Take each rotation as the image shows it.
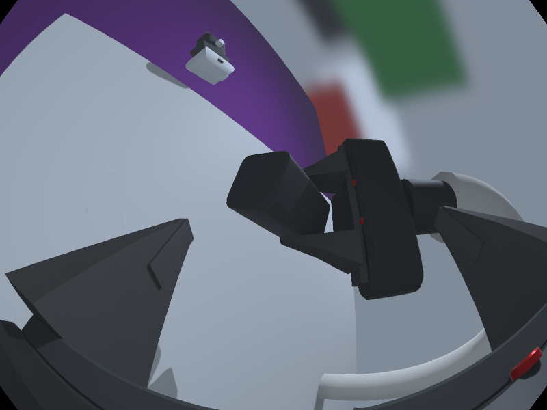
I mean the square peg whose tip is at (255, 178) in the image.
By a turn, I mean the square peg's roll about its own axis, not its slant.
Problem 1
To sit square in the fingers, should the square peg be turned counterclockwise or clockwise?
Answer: counterclockwise
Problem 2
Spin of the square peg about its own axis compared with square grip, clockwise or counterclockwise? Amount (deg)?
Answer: 19° clockwise
